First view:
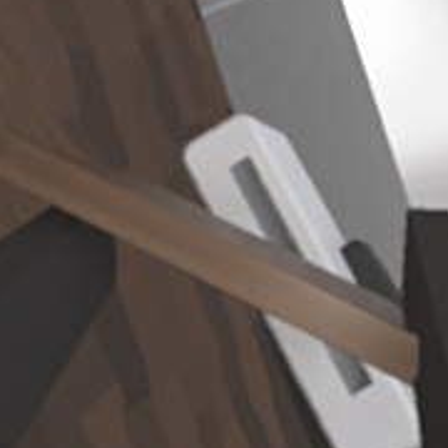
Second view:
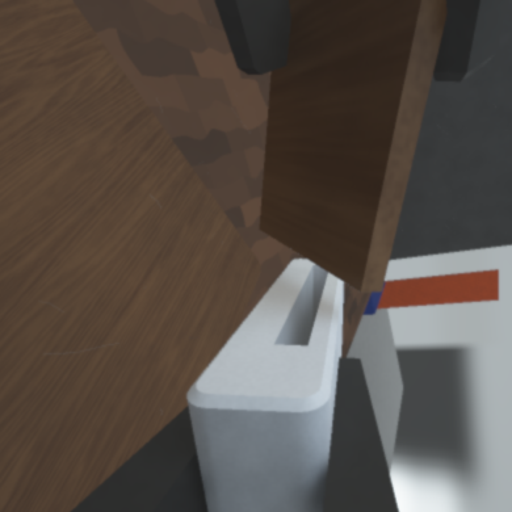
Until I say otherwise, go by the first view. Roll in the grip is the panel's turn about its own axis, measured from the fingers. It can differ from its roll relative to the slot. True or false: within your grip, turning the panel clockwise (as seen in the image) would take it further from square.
True

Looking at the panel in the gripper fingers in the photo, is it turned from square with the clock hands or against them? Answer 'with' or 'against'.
with

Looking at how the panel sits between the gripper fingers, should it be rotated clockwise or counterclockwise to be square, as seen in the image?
Counterclockwise

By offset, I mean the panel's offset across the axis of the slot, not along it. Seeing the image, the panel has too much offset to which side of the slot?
The left

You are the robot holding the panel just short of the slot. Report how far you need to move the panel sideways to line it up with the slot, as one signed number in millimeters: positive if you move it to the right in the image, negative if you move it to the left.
+5.3 mm

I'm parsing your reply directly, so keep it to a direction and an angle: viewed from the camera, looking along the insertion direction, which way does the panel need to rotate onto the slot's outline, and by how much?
clockwise 34.4°

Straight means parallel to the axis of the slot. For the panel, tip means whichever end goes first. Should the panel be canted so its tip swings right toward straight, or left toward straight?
Right

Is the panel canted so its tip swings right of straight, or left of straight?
Left

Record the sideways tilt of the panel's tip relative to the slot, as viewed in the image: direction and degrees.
Left, 7.2°

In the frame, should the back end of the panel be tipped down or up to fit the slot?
down

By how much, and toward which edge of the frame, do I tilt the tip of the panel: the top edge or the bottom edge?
4.1° toward the top edge

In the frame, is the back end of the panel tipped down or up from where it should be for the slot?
up

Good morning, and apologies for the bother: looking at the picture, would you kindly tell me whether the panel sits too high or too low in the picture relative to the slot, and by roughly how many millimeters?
Too high, by 4.7 mm

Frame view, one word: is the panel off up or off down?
up
